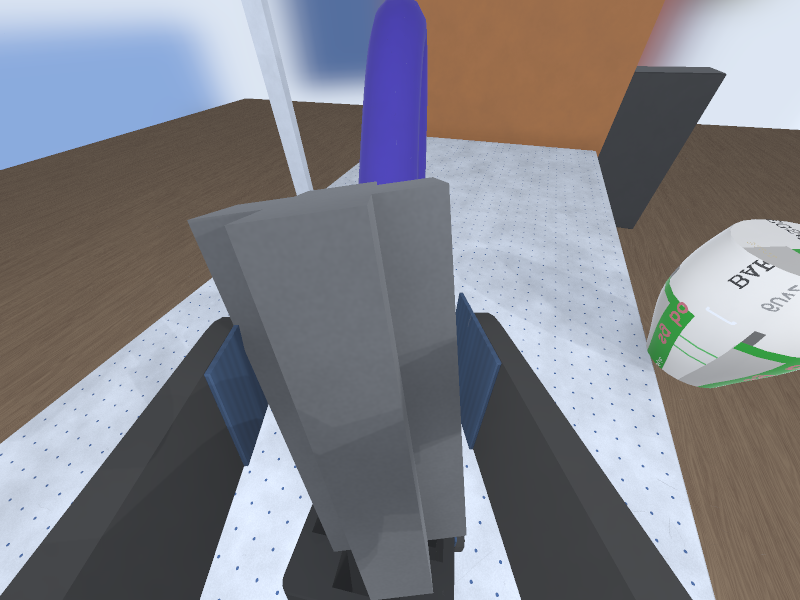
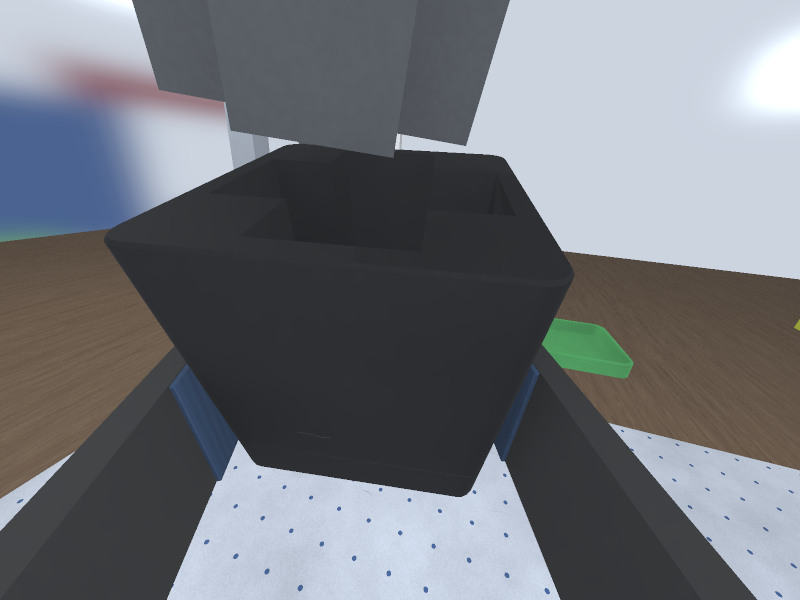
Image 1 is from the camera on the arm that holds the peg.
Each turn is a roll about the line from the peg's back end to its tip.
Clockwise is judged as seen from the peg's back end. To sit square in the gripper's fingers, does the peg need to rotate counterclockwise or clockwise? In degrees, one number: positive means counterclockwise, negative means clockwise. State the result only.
4

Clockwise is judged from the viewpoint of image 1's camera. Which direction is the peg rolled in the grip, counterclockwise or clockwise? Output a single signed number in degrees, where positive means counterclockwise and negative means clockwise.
-4

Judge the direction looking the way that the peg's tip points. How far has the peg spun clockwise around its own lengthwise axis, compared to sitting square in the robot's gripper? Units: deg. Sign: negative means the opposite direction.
4
